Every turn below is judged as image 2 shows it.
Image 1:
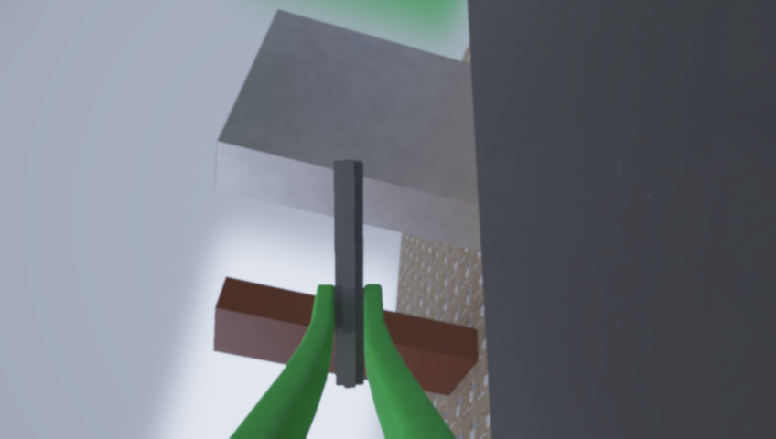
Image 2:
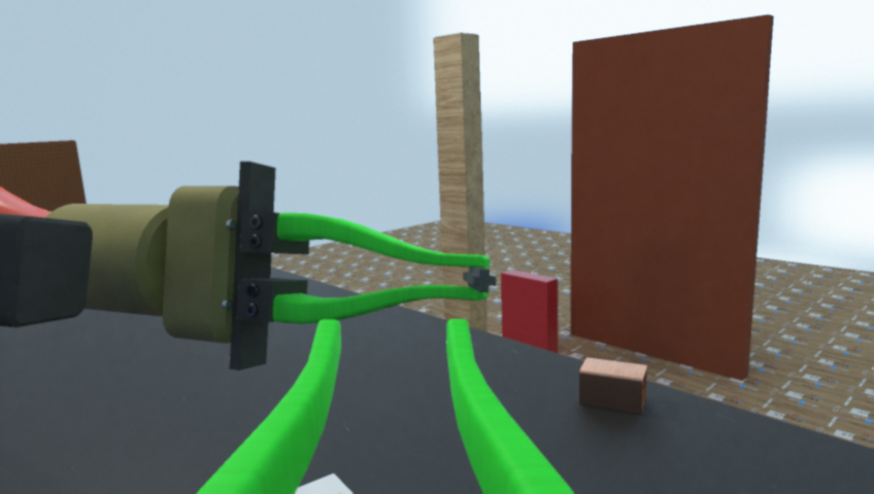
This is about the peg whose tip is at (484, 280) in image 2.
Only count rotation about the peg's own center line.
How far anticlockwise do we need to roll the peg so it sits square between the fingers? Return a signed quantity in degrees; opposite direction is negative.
0.0
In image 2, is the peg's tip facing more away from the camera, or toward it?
Toward
